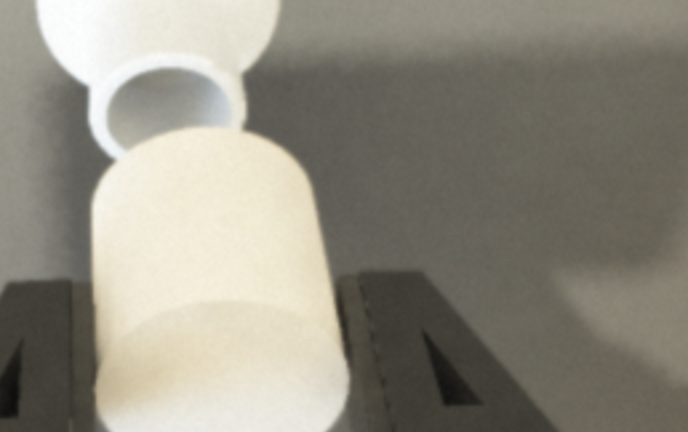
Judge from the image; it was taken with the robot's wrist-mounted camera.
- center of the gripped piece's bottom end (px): [202, 209]
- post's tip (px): [168, 116]
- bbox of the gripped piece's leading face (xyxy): [93, 125, 312, 286]
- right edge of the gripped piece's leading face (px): [312, 199]
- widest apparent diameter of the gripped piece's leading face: 220 px
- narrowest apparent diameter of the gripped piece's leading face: 161 px
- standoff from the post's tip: 9.3 mm
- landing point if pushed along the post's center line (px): [194, 129]
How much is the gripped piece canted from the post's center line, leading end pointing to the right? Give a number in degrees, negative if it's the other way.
0
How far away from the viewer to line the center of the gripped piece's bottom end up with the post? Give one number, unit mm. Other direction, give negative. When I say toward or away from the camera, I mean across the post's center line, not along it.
-1.8
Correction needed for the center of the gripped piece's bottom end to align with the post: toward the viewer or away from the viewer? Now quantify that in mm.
toward, 1.8 mm
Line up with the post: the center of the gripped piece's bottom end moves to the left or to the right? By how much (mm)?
left, 2.2 mm
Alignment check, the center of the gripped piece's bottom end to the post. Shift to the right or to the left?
left
